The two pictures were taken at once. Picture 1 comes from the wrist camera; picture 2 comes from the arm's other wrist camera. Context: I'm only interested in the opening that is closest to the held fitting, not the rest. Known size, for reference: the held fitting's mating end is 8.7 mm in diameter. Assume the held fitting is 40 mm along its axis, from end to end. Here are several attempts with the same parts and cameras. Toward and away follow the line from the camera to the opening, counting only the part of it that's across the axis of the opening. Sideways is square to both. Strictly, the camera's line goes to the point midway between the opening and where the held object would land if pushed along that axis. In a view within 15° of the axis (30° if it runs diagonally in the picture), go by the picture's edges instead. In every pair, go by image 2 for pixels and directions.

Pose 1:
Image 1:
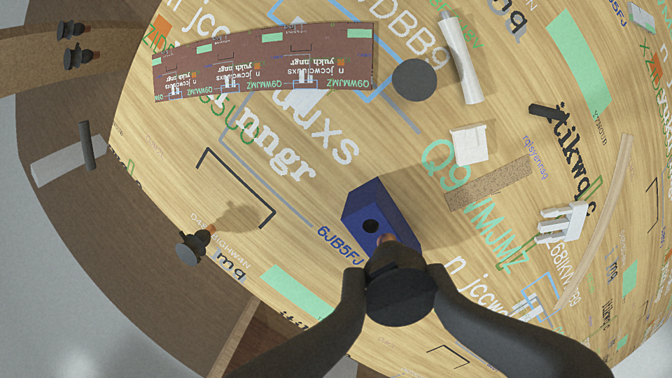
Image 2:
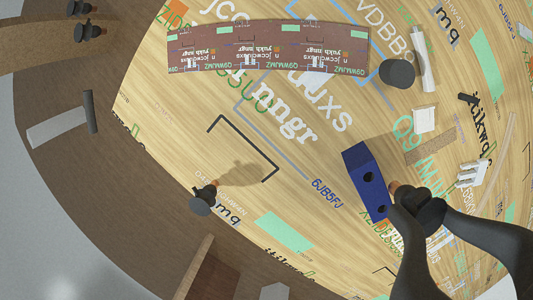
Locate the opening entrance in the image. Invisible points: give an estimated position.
(368, 177)
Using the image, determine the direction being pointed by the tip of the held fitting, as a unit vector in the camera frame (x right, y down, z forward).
[0.08, -0.23, 0.97]

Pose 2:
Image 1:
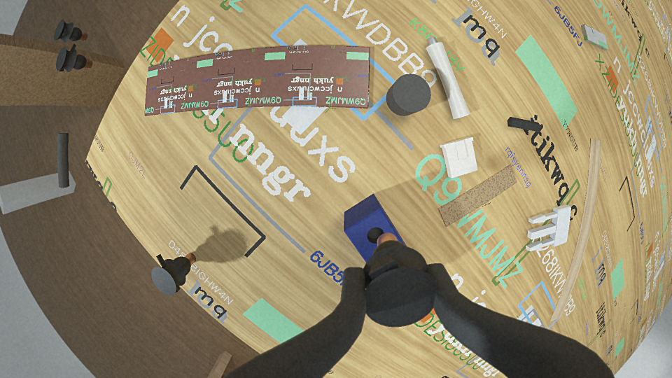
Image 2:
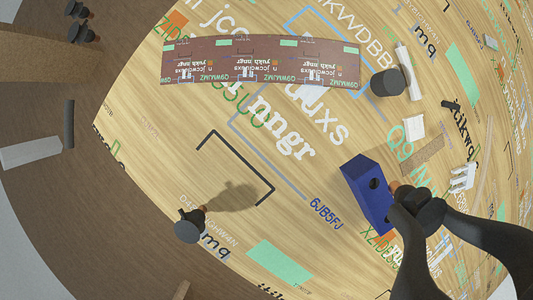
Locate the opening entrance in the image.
(374, 183)
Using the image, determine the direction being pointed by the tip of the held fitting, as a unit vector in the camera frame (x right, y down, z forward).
[0.08, -0.23, 0.97]

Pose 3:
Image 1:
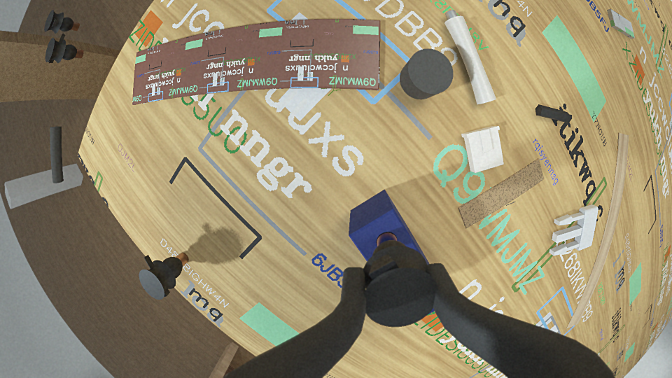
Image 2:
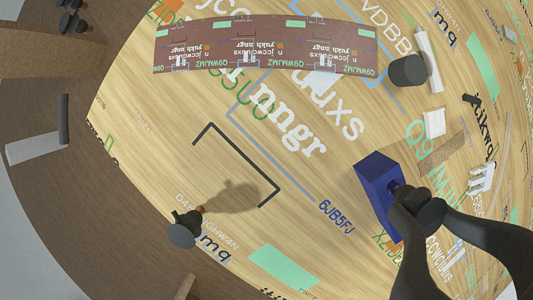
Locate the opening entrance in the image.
(393, 186)
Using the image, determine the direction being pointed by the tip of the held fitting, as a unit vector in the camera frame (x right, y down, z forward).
[0.08, -0.23, 0.97]

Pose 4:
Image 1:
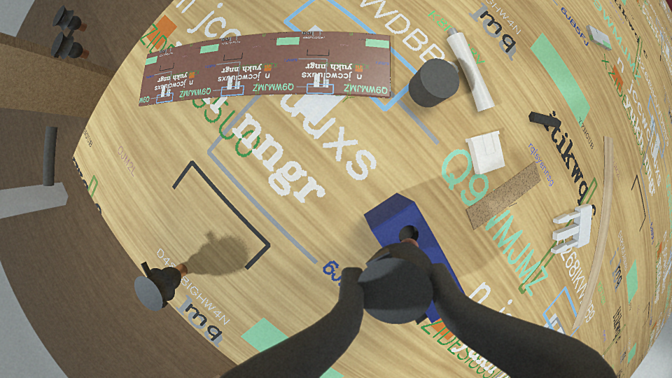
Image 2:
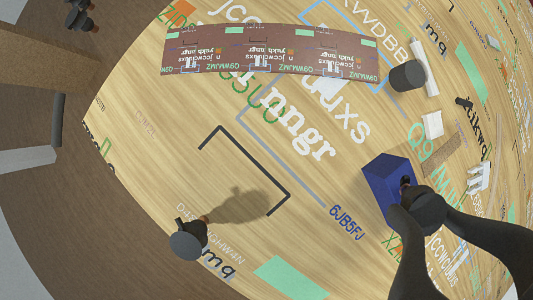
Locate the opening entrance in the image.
(405, 181)
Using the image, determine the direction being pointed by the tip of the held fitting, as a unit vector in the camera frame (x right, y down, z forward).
[0.37, -0.11, 0.92]

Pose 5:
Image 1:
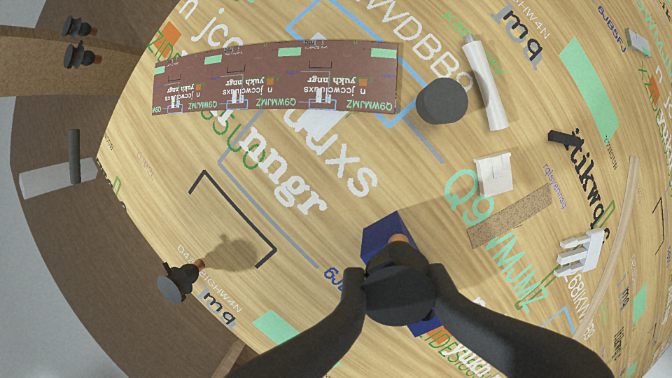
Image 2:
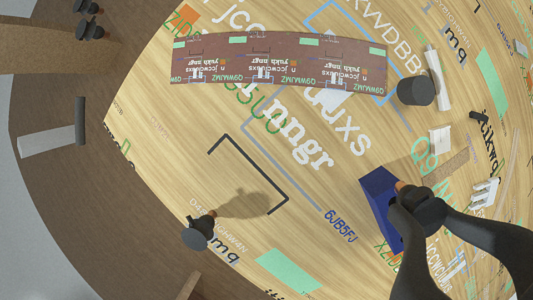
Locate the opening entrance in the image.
(394, 202)
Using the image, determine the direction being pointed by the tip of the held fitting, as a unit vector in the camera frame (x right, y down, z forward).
[0.23, -0.21, 0.95]
